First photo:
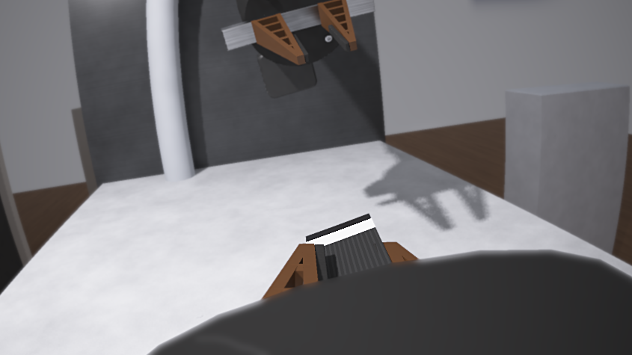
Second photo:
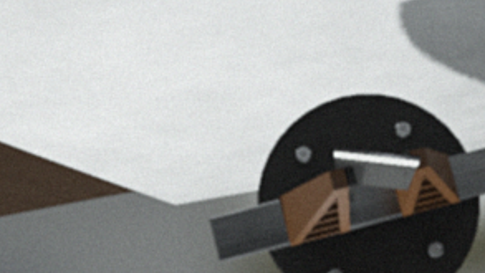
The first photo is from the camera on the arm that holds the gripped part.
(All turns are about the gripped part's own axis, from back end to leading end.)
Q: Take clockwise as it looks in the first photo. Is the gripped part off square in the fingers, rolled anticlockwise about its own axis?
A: yes

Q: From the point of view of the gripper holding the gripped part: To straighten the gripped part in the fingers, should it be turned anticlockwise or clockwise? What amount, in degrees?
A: 21° clockwise
